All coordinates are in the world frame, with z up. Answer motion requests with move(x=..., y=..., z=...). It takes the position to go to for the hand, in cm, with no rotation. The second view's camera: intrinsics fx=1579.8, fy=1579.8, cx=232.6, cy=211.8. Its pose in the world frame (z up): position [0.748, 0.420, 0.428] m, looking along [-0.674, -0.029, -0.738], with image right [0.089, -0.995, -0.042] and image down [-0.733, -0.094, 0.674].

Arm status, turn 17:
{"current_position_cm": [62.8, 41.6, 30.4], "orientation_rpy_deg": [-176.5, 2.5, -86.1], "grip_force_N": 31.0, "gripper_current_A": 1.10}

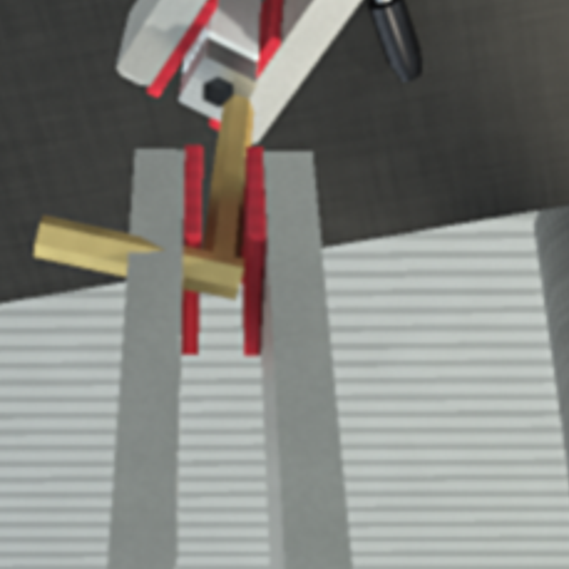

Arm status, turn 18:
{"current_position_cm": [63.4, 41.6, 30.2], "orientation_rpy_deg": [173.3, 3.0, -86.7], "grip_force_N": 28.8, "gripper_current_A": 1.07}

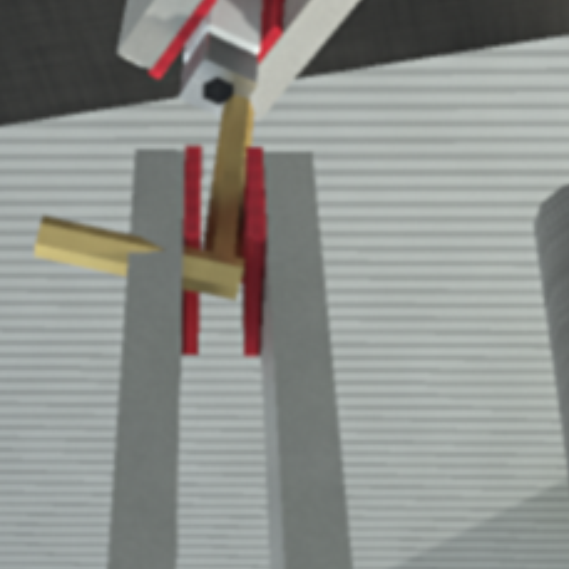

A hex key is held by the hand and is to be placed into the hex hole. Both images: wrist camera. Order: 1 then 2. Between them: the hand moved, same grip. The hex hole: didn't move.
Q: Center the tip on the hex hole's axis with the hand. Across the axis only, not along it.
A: move(x=63.5, y=41.9, z=30.2)

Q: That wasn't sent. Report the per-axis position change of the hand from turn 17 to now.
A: [0.6, 0.0, -0.2]

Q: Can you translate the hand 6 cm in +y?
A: move(x=63.4, y=47.6, z=30.2)
